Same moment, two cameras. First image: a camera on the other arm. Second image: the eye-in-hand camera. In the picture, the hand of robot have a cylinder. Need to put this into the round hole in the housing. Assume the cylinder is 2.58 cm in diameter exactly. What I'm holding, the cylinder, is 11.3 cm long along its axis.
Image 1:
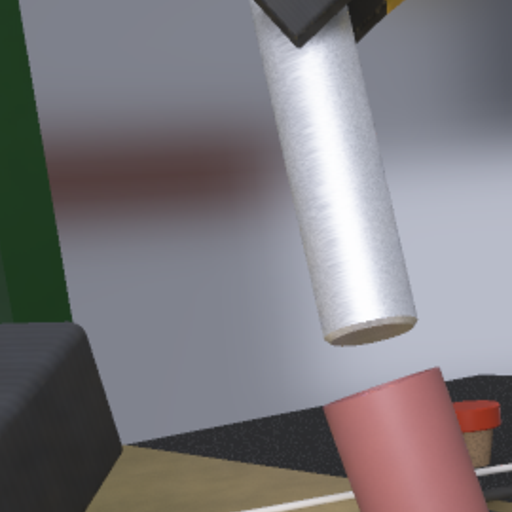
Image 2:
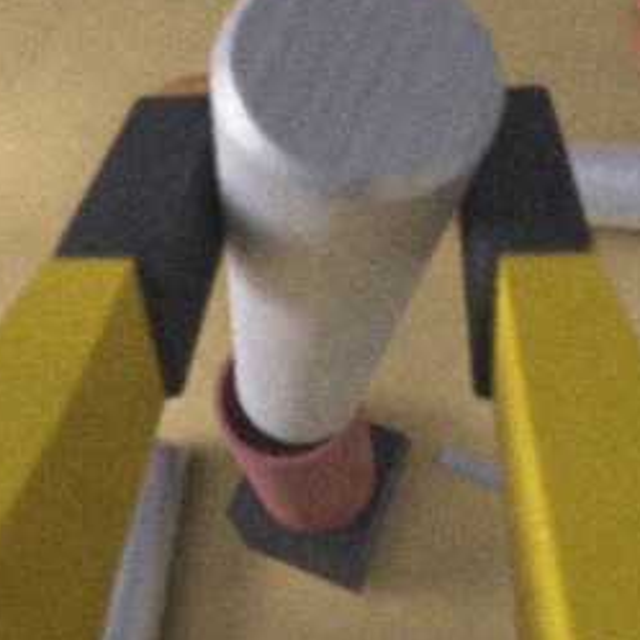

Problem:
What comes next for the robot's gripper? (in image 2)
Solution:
Swing the cylinder's rear end 6° to the left and 10° away from the viewer, pivoting on its tip. Shift the cylinder 4 mm to the left and 4 mm away from the viewer. Then push it straight in.
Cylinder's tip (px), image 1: (372, 335)
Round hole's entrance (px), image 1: (381, 386)
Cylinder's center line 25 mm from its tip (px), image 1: (352, 245)
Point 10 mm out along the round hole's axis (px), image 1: (368, 350)
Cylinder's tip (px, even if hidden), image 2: (301, 379)
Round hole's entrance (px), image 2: (286, 391)
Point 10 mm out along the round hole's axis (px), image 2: (280, 375)
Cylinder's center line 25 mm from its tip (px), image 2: (307, 345)
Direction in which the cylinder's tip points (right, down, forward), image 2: [-0.08, 0.39, 0.92]
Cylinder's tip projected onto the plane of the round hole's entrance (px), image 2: (308, 402)
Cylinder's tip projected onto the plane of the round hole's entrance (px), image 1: (389, 382)
